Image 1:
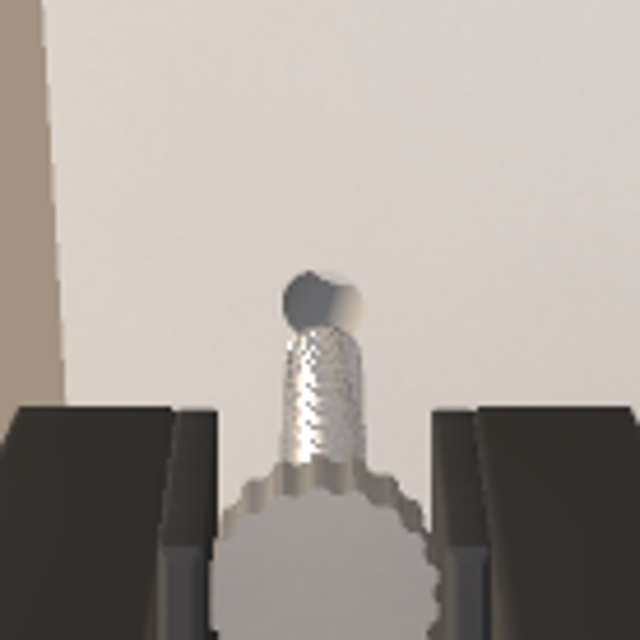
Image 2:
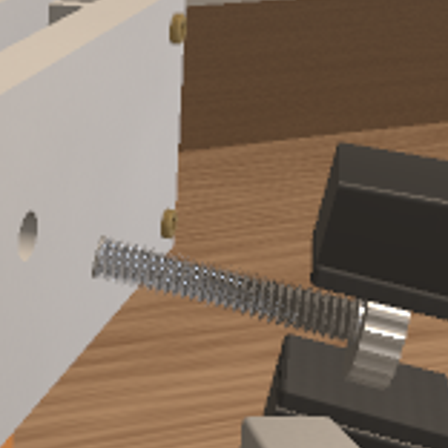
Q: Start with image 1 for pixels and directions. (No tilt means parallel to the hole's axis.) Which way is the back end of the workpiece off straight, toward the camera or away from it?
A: Toward the camera, by 12.5°.
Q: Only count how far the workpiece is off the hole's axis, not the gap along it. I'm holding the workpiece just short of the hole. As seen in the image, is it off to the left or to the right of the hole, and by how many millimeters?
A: To the right, 1 mm
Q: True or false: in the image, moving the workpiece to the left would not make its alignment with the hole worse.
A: True
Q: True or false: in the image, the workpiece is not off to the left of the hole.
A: True
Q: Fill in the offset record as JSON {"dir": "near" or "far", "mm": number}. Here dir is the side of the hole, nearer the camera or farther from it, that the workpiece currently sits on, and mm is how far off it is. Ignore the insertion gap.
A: {"dir": "near", "mm": 1}
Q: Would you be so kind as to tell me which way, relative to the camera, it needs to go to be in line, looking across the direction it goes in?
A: Away from the camera
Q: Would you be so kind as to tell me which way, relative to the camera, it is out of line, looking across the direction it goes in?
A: Toward the camera
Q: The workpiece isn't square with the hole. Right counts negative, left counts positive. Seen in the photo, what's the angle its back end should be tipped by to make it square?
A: 6.4°
